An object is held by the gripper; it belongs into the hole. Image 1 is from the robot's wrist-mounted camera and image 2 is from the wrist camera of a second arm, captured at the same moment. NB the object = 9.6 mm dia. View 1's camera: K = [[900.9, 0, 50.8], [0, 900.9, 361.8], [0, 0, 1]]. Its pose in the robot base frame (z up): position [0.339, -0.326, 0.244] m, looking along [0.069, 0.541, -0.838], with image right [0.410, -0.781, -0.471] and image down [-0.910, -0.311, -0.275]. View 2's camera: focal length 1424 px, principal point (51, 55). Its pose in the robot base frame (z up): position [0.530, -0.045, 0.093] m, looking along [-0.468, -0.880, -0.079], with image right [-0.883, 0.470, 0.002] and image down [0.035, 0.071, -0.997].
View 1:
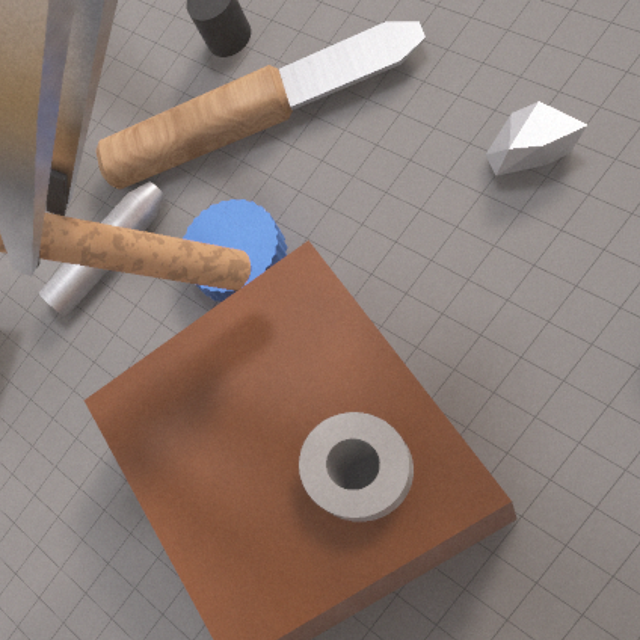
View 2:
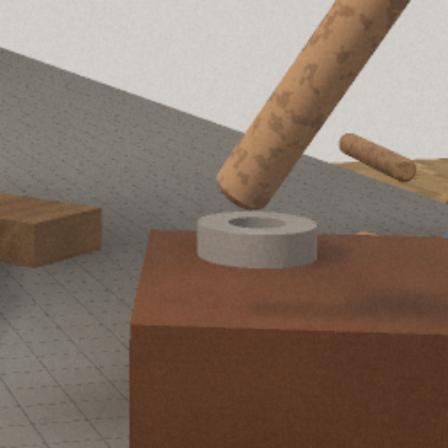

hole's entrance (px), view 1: (352, 464)
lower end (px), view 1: (241, 271)
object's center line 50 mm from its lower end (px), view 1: (56, 238)
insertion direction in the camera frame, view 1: [0.47, 0.28, 0.84]
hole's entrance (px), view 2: (257, 222)
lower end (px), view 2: (236, 197)
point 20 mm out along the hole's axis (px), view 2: (258, 124)
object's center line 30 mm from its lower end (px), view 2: (336, 52)
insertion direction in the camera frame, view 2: [0.00, 1.00, 0.08]
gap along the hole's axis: 0.0138 m
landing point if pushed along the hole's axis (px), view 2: (235, 278)
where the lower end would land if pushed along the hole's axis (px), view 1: (257, 291)

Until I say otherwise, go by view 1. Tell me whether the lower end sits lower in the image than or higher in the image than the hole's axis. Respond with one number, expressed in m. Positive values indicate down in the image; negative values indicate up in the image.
-0.0456

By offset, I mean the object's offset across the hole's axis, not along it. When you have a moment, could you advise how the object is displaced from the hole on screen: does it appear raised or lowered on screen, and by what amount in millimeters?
Raised, 45.6 mm

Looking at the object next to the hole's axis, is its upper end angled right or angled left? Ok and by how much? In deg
left, 33.8°

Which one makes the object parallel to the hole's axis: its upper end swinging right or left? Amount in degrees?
right, 33.8°

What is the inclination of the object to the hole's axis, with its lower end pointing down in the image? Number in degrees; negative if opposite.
-3.3

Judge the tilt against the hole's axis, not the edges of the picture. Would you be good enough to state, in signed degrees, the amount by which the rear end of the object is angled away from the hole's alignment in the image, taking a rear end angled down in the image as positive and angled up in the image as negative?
+3.3°
